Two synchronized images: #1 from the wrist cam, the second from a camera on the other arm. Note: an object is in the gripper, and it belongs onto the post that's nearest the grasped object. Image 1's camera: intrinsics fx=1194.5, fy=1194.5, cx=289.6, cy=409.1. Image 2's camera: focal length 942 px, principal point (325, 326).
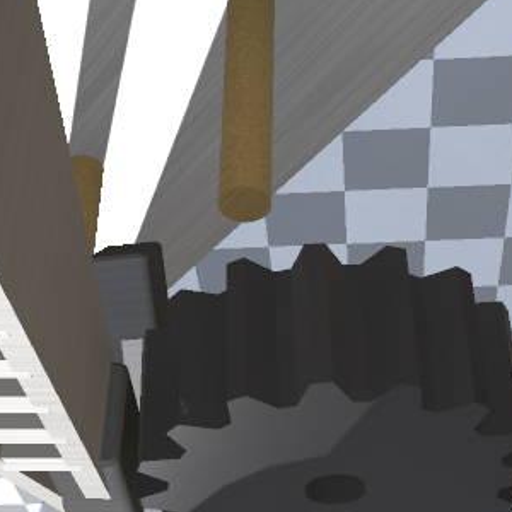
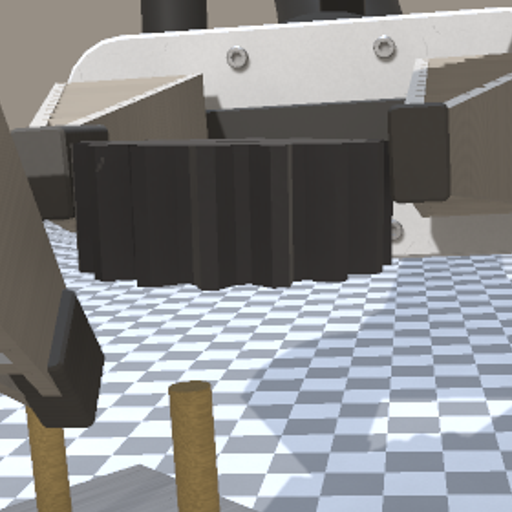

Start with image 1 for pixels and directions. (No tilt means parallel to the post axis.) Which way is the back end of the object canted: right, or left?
It's canted right.
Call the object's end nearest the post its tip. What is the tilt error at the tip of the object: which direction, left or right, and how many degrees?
Left, 2.1°
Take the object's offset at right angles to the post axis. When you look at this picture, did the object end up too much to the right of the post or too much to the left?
right
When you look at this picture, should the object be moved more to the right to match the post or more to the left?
left
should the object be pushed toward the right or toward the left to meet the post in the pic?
toward the left
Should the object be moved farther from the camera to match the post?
No
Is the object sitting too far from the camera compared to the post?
Yes
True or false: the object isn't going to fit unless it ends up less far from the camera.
True
